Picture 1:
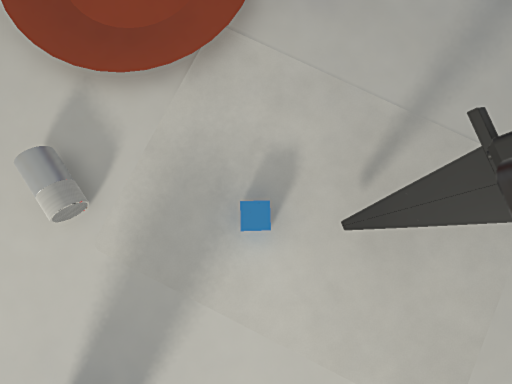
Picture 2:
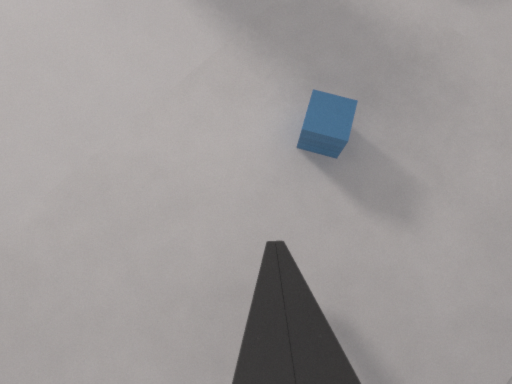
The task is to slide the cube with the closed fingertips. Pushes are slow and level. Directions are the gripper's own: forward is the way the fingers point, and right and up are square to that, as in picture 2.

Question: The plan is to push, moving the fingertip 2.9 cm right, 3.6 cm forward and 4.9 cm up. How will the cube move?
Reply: It slides along with almost no turn.

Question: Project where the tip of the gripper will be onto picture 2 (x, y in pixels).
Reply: (321, 134)

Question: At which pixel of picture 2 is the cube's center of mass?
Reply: (325, 125)
